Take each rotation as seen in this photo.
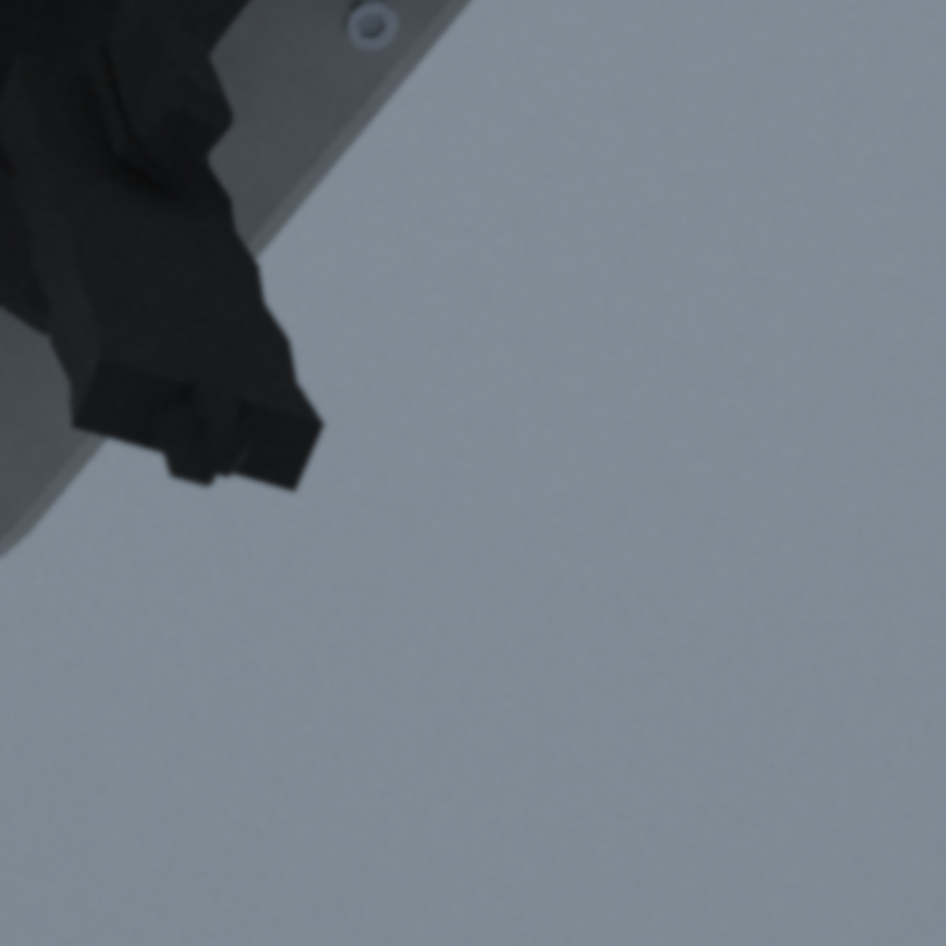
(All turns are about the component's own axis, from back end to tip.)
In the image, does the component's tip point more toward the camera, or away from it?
Toward

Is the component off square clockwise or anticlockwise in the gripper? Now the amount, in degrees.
17 deg anticlockwise
